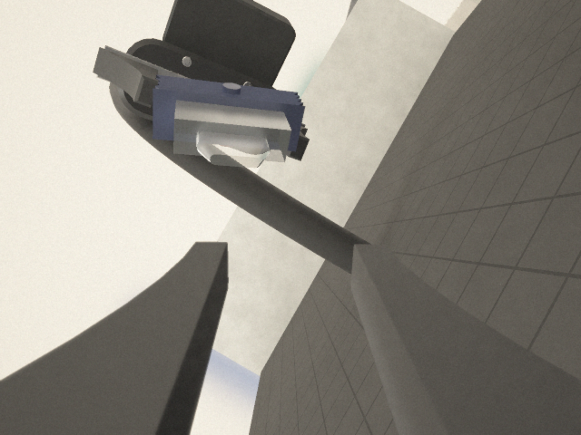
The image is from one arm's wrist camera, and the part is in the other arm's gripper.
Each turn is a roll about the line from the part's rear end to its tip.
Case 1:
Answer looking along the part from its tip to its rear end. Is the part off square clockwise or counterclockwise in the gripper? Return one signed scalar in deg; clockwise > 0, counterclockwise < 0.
-15

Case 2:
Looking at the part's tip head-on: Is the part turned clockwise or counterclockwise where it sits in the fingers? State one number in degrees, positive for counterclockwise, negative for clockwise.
15

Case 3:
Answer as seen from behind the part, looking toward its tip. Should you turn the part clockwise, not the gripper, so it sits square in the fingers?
no
